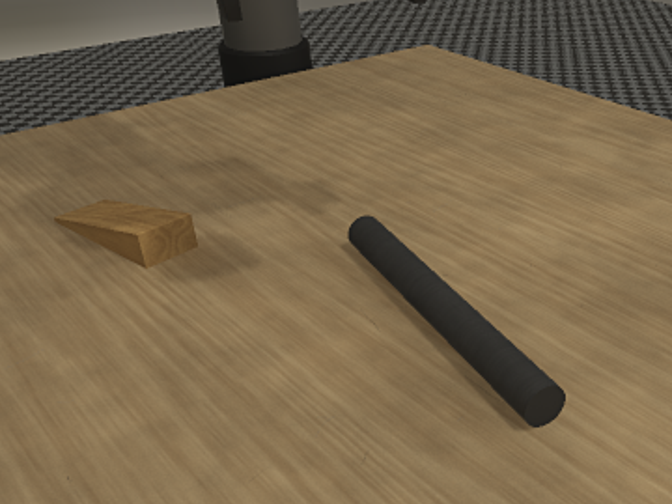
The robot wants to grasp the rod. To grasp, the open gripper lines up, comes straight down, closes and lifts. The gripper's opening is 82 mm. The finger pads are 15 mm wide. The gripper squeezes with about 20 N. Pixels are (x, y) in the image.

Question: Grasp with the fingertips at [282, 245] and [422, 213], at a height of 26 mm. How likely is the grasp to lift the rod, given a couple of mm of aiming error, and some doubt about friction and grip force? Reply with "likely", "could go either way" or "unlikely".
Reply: unlikely
